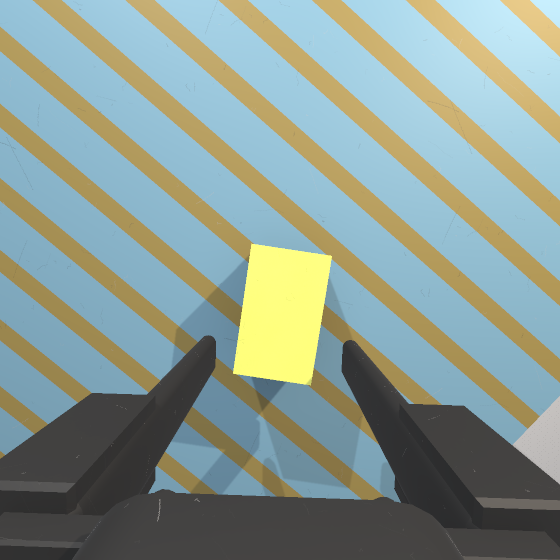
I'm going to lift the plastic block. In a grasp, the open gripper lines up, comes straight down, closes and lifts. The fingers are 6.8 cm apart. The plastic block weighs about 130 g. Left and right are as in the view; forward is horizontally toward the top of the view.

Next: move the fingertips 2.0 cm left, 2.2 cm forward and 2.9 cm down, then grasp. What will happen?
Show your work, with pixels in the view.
Open fingertips: [194, 305] and [302, 308]
Their height above the table: 1.8 cm
Way in: a finger hits the plastic block at [310, 332].
Answer: A finger hits the plastic block on the way in.

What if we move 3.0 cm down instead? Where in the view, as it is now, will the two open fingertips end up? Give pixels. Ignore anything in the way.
[226, 338] and [332, 342]

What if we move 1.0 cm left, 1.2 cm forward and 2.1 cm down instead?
[207, 323] and [319, 327]
